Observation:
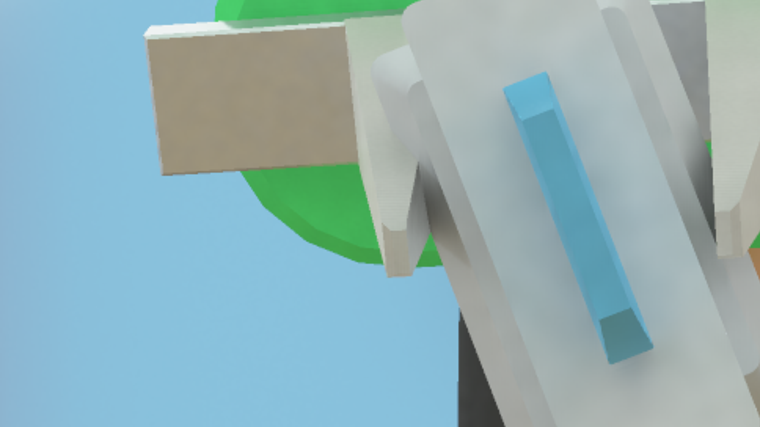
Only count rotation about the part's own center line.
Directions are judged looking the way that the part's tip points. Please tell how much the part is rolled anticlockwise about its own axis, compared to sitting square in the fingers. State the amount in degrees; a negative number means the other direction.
-18

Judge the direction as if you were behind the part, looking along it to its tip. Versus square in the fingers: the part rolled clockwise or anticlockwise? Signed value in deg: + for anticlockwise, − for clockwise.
-18

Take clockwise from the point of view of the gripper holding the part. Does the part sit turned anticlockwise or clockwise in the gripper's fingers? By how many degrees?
18° clockwise

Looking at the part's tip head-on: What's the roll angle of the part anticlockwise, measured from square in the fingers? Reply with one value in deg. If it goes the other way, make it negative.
18
